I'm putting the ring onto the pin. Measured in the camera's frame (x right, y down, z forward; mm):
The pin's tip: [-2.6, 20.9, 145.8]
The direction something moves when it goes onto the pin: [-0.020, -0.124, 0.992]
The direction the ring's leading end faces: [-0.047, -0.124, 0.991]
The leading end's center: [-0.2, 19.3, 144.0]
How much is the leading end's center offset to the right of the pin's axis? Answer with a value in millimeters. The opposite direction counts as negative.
+2
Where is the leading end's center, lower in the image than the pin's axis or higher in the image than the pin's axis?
Higher
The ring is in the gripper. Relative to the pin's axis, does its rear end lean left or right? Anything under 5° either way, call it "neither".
neither
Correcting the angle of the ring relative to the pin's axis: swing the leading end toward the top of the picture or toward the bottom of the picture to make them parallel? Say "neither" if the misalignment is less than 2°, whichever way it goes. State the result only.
neither
